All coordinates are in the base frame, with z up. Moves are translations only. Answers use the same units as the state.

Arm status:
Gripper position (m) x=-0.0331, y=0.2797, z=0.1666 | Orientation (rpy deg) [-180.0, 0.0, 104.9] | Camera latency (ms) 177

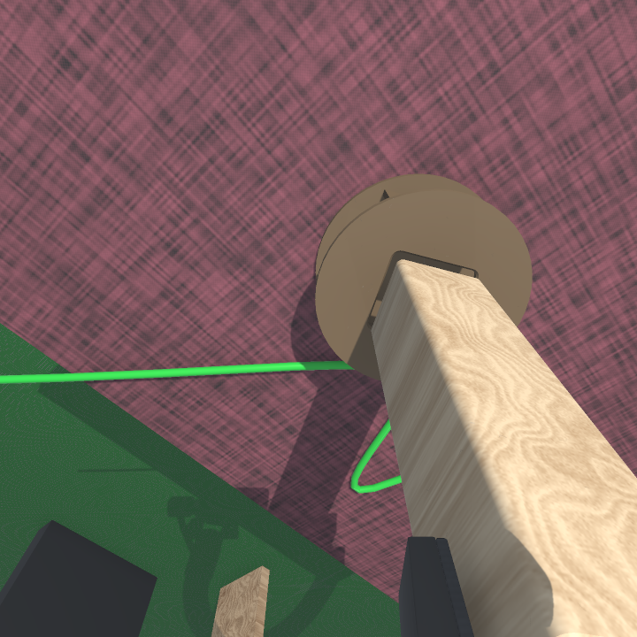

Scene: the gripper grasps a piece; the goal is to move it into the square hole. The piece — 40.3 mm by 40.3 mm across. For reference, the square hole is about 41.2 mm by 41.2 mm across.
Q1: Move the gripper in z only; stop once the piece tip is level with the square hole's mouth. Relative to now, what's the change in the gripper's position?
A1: x=0.0000, y=0.0000, z=-0.0058
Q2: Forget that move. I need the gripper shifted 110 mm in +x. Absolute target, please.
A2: x=0.0769, y=0.2797, z=0.1666
